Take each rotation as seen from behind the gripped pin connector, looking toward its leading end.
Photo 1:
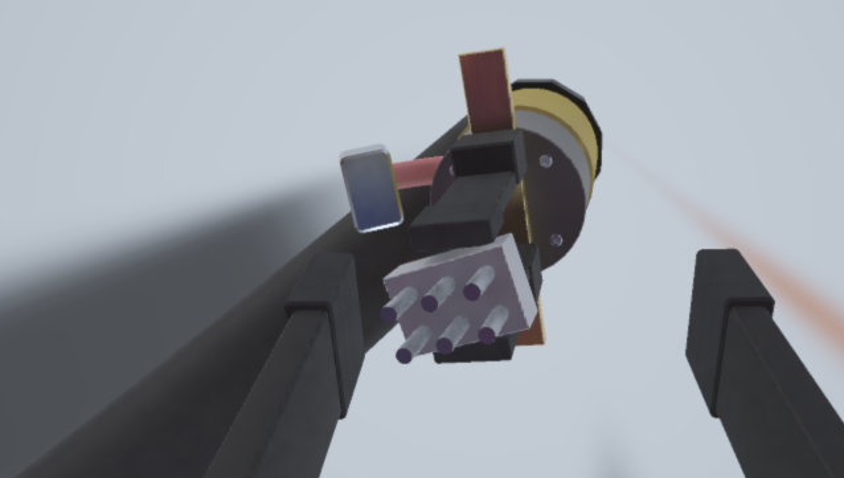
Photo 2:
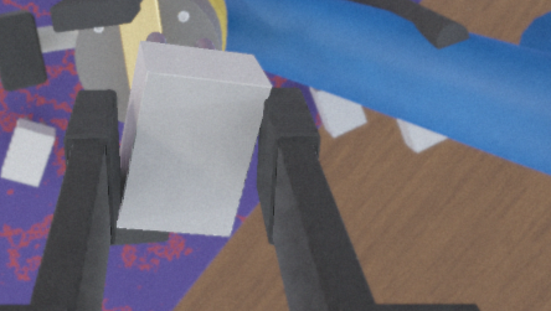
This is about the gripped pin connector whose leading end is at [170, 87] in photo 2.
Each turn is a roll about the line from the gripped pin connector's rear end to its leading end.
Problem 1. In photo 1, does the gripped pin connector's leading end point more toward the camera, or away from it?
toward
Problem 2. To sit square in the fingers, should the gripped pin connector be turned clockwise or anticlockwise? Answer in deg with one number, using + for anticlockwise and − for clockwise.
12
